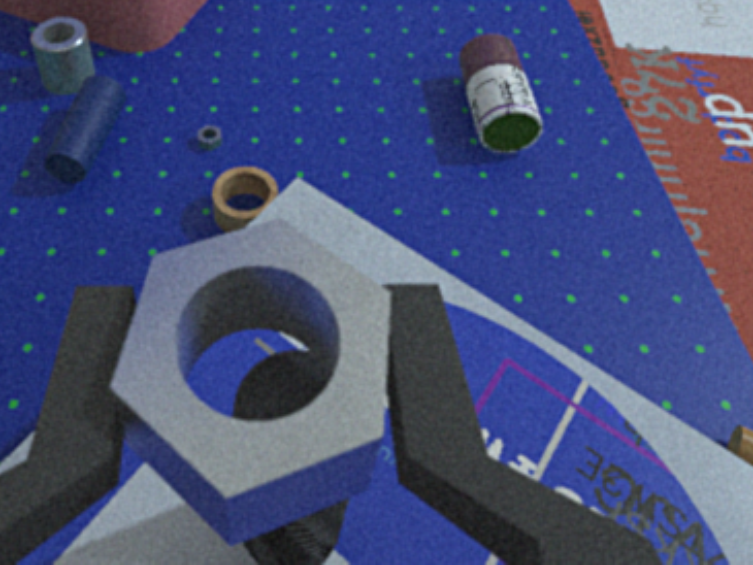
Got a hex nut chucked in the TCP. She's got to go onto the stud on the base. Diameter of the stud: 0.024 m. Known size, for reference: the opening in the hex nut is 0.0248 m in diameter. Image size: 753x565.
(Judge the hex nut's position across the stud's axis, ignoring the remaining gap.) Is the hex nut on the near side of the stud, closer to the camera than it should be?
Yes

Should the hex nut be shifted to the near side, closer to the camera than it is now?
No

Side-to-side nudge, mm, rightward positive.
7 mm
